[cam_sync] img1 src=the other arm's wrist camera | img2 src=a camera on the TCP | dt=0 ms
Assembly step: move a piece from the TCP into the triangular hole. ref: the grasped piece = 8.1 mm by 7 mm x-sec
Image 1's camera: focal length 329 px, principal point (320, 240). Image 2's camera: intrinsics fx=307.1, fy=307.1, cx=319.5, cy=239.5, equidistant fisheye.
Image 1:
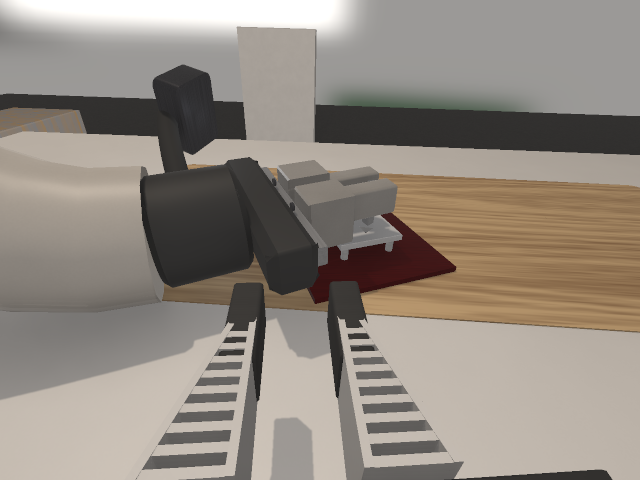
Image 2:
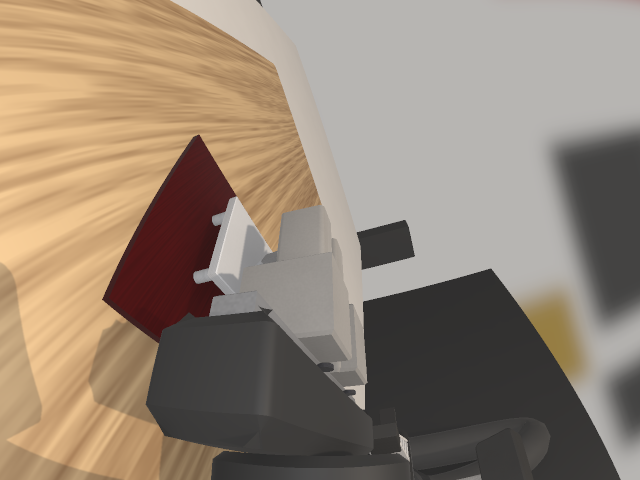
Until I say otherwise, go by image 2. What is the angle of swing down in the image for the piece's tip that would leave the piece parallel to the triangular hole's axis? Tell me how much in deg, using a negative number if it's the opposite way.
-4

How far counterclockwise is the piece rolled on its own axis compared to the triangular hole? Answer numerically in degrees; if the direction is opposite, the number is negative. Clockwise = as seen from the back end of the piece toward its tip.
3
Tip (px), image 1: (367, 223)
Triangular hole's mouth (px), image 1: (366, 229)
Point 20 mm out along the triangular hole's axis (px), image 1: (369, 203)
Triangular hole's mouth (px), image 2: (259, 268)
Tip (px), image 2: (265, 262)
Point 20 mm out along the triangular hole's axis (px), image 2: (299, 258)
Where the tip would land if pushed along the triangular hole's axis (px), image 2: (258, 264)
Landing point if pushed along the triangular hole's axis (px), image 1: (367, 227)

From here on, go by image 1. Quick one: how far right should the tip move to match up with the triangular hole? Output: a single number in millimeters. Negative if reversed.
-0.6

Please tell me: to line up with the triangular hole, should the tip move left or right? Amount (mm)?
Left, 0.6 mm
